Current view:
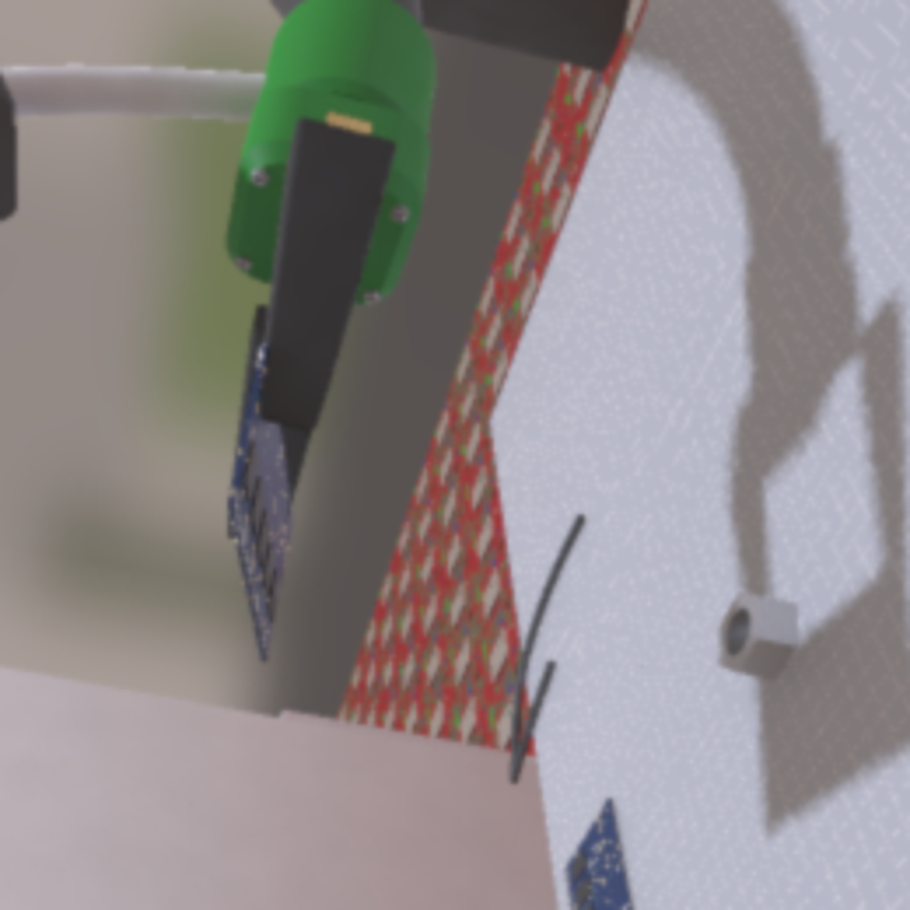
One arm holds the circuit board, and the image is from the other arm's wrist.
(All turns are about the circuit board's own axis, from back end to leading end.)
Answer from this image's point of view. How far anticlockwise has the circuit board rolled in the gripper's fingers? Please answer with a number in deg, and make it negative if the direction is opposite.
16
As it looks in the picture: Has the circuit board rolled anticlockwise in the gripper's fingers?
Yes
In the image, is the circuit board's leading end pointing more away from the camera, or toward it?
Toward
